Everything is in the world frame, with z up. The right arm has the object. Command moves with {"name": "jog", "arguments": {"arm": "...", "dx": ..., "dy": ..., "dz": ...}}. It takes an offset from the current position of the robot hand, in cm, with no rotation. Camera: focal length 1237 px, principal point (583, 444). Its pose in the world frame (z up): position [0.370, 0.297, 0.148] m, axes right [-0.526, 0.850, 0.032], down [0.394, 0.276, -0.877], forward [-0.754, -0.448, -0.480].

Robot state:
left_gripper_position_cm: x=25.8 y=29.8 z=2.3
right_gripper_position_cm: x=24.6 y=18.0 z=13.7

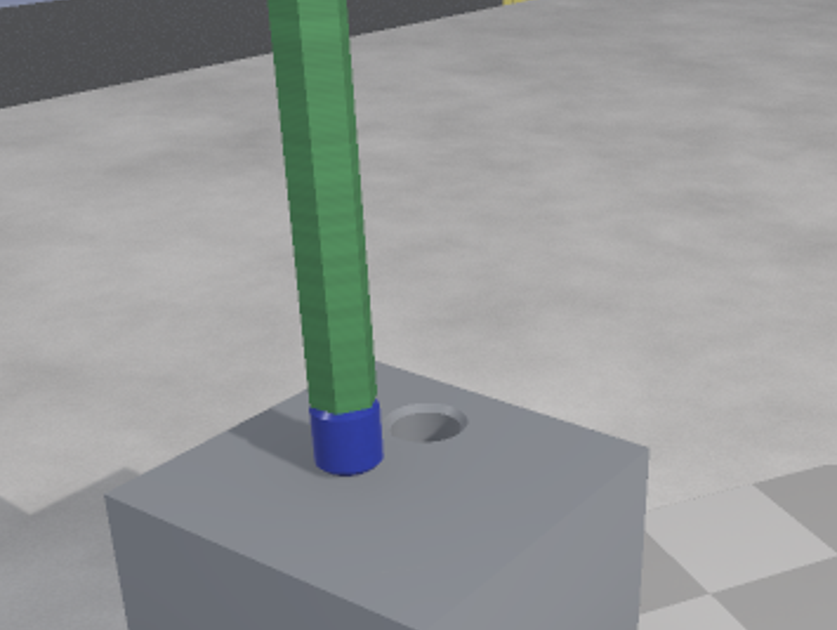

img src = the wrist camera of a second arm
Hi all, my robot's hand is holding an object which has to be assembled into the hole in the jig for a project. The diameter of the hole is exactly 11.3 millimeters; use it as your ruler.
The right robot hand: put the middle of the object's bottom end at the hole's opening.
{"name": "jog", "arguments": {"arm": "right", "dx": -1.8, "dy": 0.0, "dz": 0.0}}
